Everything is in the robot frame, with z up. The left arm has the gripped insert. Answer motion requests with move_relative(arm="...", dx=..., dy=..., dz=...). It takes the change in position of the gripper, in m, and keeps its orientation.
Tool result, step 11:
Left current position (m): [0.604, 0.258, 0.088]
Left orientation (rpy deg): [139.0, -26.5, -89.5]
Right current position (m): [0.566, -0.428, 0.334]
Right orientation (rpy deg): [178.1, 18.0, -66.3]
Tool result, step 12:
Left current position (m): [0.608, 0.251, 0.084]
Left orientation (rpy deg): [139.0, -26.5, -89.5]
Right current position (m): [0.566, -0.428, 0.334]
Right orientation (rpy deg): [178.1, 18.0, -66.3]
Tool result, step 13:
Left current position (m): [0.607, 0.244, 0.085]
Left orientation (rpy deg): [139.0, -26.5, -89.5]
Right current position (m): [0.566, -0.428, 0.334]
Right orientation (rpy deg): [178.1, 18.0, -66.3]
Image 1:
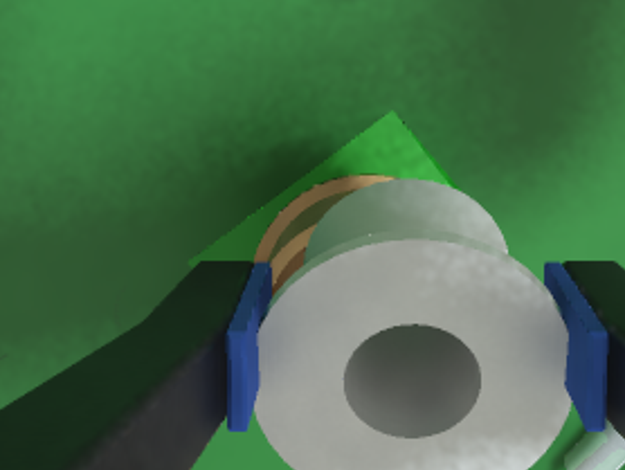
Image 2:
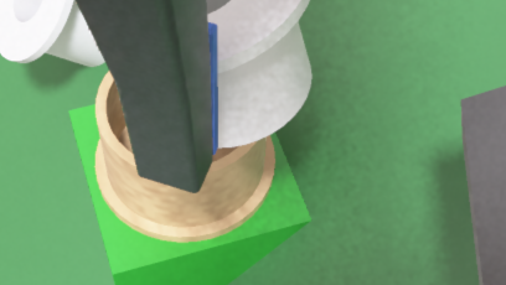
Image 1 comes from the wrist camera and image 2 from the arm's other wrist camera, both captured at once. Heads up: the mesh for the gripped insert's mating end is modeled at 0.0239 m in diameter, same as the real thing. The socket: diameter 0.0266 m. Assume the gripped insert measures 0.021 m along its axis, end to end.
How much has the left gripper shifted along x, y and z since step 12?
[-0.001, -0.007, 0.001]
